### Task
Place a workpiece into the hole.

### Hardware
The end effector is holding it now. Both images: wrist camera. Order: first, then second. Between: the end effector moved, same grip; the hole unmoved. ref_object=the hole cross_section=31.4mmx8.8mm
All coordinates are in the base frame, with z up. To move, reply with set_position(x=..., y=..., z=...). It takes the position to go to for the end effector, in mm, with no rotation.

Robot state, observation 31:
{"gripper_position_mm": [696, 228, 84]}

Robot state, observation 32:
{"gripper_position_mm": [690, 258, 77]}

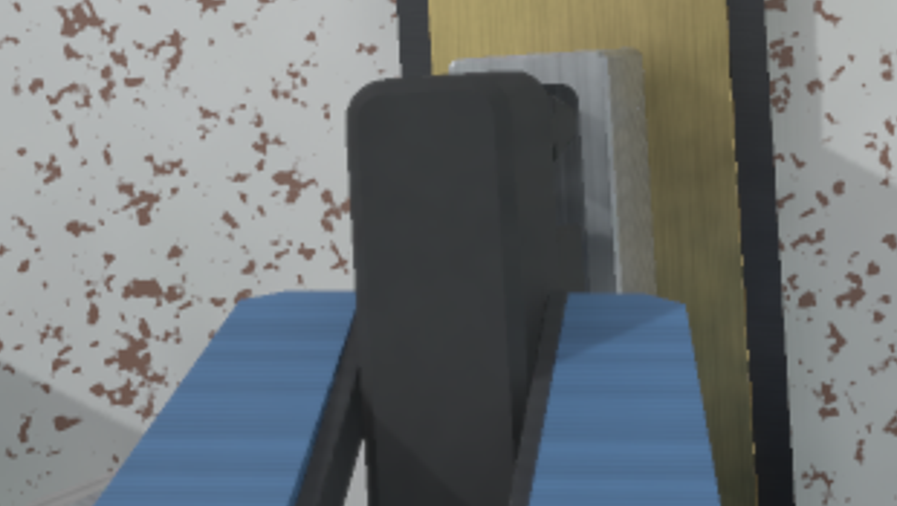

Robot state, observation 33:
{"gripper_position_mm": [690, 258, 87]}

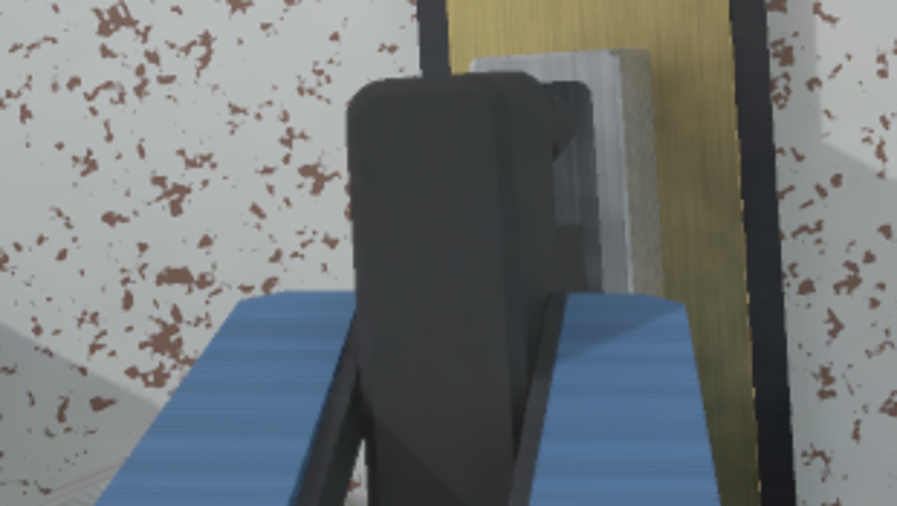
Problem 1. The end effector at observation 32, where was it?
[690, 258, 77]
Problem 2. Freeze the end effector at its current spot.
set_position(x=690, y=258, z=87)
